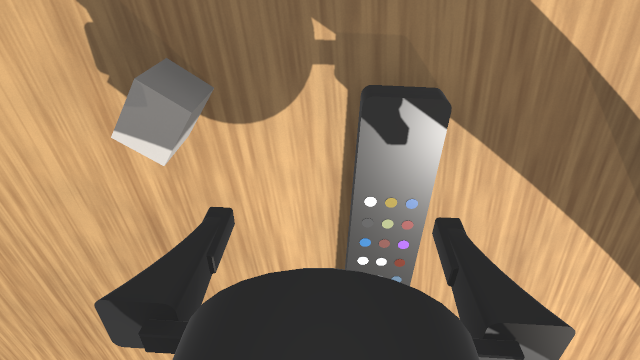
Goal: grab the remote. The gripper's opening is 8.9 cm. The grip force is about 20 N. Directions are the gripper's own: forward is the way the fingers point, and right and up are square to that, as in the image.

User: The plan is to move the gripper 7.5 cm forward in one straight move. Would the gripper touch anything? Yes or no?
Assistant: Yes

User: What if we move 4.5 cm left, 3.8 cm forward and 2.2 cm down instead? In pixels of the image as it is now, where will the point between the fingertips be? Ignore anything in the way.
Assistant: [255, 204]

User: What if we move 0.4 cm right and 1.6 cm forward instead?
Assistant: [342, 200]
